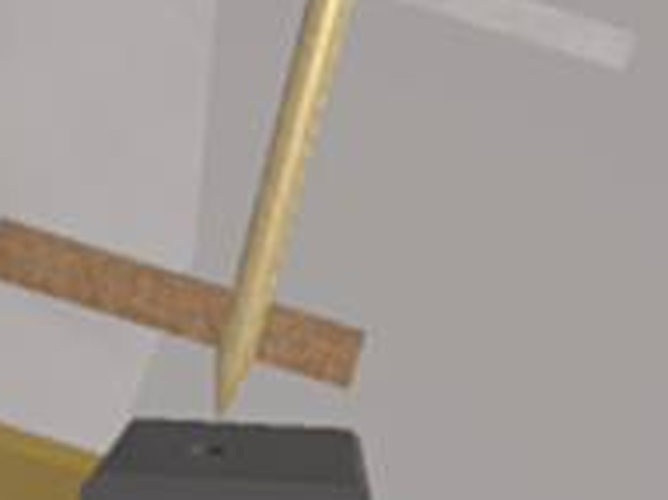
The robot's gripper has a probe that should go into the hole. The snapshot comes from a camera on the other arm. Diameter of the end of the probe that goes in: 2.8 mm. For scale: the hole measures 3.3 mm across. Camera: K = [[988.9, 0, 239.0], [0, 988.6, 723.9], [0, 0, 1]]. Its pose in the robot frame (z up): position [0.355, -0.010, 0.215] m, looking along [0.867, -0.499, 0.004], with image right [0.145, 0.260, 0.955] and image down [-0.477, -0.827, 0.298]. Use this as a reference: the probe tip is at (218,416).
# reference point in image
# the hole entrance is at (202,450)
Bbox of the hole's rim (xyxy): [181, 445, 223, 455]
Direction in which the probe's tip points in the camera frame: [-0.27, 0.84, 0.46]
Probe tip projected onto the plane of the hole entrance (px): (217,450)

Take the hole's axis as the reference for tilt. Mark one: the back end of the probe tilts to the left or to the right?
right

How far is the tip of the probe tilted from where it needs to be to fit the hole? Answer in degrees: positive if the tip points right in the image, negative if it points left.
-14°

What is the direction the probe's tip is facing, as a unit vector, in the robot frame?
[-0.04, -1.00, -0.01]
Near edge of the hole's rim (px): (202,455)
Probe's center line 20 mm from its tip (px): (296,123)

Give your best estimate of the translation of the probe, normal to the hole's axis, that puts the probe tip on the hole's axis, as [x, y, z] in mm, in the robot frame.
[-0.1, -0.3, -1.1]

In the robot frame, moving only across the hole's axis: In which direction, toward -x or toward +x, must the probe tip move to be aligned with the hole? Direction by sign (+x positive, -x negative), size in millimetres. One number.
0

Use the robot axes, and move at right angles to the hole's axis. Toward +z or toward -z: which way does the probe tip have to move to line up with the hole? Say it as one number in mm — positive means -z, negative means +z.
1

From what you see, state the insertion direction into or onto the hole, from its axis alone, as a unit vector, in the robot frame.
[0.00, -0.97, 0.23]
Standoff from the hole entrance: 3 mm
